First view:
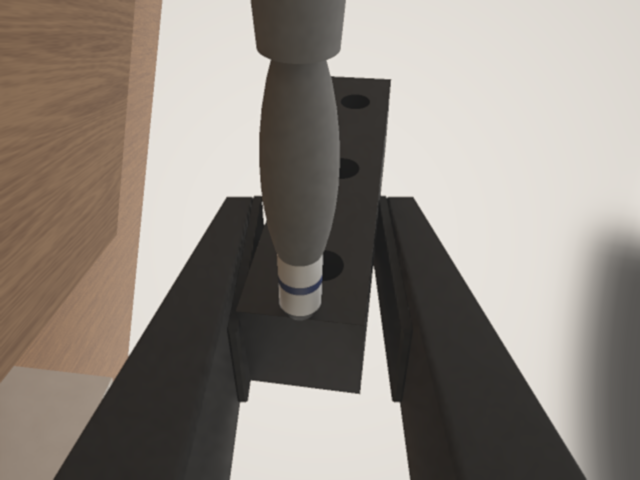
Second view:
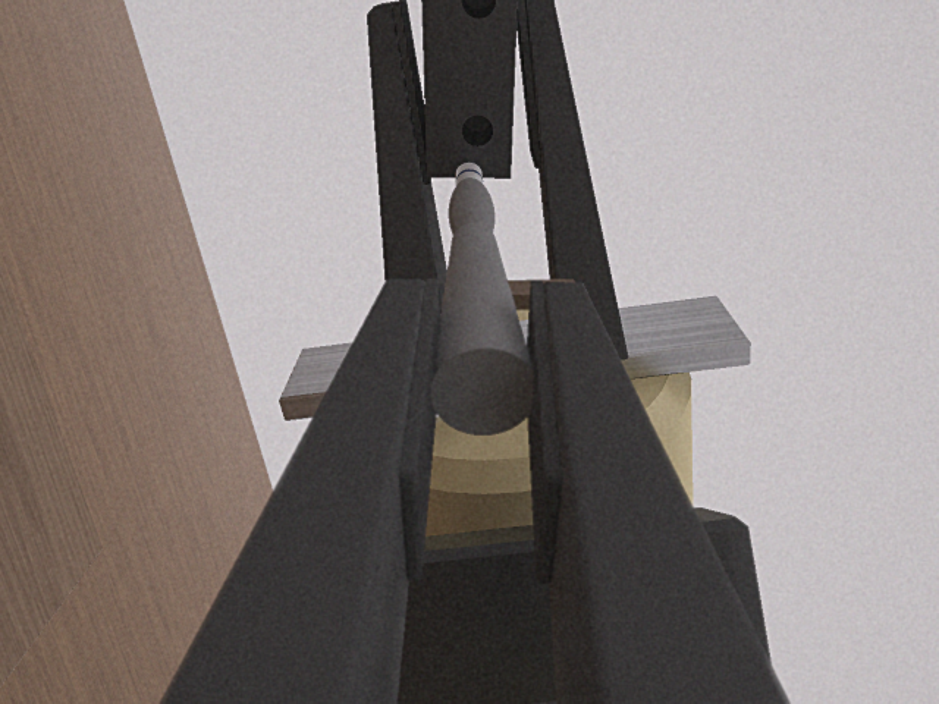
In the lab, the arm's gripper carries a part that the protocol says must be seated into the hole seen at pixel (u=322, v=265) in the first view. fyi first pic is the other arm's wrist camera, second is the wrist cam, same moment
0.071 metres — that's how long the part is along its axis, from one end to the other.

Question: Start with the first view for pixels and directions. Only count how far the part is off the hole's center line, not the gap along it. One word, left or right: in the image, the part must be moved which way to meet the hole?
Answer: right

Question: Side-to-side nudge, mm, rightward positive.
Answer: 3 mm

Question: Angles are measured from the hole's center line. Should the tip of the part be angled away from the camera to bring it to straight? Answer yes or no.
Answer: yes

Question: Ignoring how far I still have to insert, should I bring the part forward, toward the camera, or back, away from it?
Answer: I should bring it back.

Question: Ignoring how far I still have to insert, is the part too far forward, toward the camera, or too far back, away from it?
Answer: It's too far forward.

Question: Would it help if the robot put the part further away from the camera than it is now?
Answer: Yes

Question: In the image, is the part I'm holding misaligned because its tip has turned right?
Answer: No
